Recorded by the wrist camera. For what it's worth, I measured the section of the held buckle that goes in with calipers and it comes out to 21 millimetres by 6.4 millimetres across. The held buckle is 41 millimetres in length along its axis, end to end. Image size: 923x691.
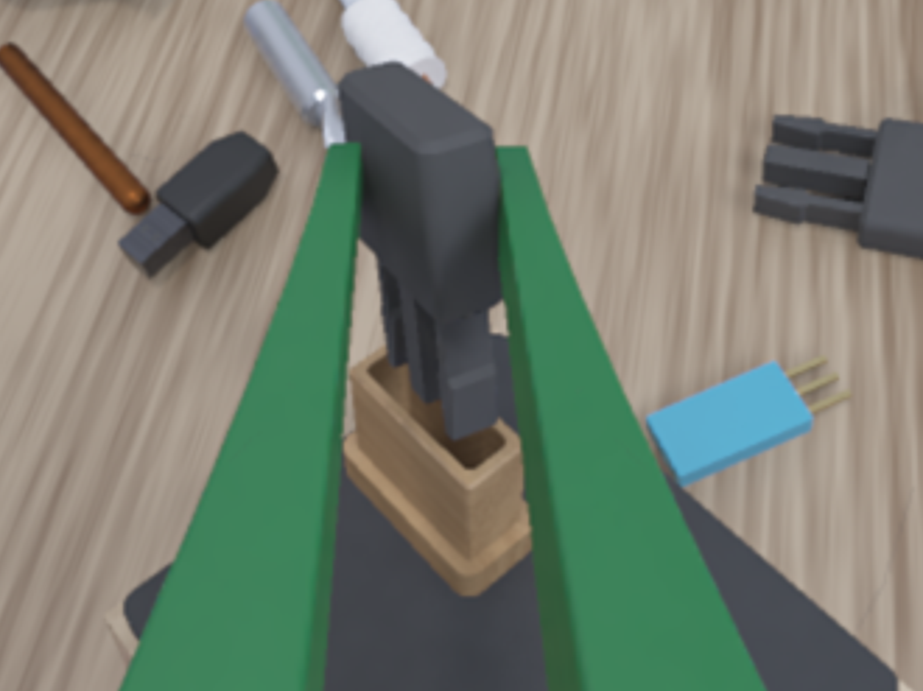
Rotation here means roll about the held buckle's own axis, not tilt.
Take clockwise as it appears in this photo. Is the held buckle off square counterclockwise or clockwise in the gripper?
Counterclockwise
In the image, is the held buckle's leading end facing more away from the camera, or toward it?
Away
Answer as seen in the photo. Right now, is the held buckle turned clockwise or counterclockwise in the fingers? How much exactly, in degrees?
Counterclockwise, 26 degrees
